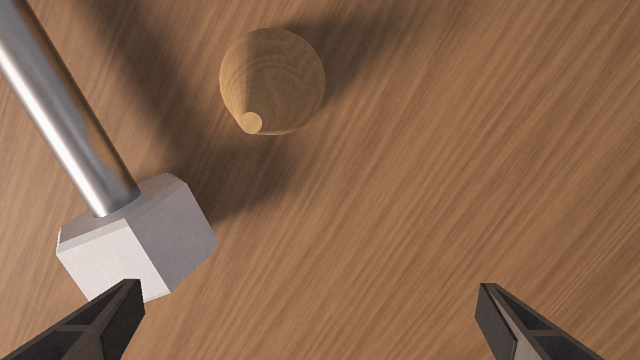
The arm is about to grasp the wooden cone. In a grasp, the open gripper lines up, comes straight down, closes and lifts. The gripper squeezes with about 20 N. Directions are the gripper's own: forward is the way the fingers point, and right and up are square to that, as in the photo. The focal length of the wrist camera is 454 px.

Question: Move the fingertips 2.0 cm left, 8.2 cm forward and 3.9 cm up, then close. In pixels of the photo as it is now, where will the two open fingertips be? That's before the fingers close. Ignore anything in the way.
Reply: [155, 74] and [366, 78]

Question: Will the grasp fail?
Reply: Yes.

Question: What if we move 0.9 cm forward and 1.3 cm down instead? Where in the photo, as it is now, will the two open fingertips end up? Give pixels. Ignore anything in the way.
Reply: [161, 318] and [458, 322]

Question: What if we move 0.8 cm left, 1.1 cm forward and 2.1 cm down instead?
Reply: [136, 335] and [423, 338]

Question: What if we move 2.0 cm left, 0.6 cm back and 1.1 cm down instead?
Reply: [51, 352] and [392, 356]

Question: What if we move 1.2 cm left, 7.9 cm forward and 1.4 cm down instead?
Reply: [187, 208] and [379, 211]
